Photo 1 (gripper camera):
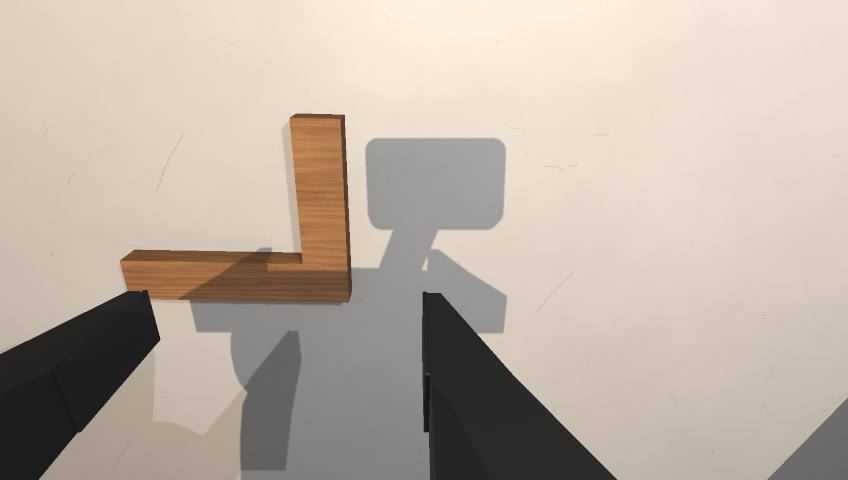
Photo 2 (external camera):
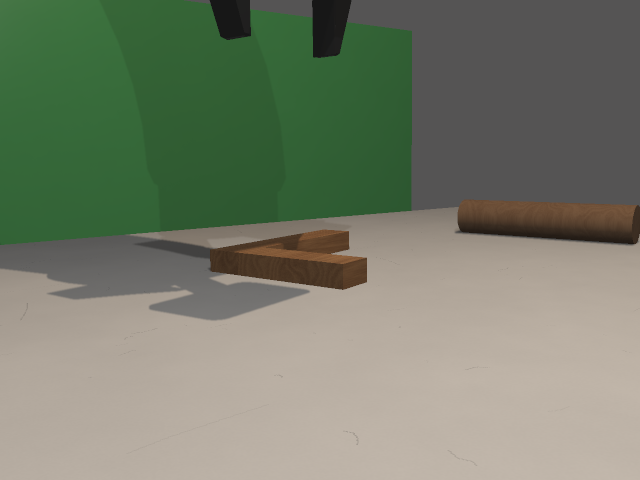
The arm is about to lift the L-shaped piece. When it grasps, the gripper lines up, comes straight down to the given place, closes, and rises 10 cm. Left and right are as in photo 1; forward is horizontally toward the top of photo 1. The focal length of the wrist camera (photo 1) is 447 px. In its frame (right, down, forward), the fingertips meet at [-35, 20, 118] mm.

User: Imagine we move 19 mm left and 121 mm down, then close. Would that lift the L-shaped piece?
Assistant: Yes.

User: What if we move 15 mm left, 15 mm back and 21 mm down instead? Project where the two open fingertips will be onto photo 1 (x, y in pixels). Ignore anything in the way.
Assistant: [154, 320] and [375, 321]

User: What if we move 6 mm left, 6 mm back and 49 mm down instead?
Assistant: [212, 255] and [403, 257]

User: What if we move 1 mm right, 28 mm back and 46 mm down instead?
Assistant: [240, 310] and [424, 311]
